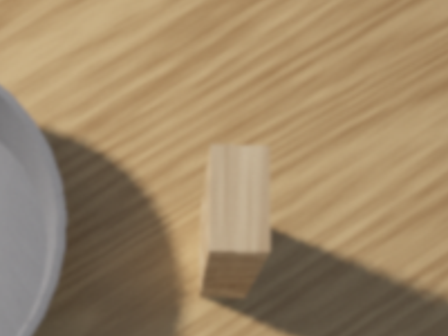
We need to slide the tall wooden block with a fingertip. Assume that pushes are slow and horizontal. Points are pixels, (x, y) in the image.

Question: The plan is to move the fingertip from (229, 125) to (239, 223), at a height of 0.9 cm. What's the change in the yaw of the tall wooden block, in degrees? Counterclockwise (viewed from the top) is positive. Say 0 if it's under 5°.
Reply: -24
